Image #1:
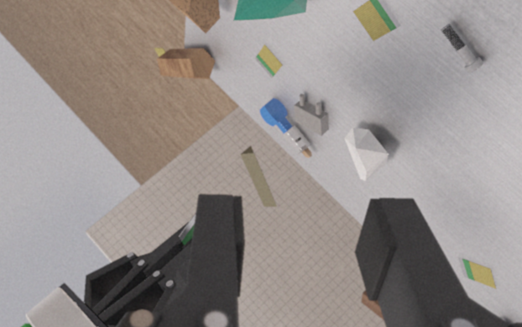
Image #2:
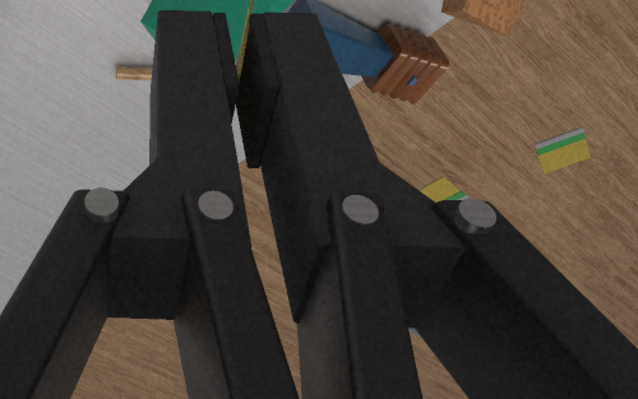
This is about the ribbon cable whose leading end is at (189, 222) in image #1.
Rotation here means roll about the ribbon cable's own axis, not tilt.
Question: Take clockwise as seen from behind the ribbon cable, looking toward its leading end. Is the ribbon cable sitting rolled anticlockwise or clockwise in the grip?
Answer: Clockwise
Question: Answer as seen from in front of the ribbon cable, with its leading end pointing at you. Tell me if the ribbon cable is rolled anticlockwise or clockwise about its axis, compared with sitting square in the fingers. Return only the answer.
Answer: Anticlockwise
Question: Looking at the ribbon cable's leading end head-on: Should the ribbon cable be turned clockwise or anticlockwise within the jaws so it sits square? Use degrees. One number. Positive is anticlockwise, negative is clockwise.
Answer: -15
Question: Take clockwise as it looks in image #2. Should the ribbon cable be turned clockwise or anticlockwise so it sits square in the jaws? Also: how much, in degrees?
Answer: Anticlockwise, 15°
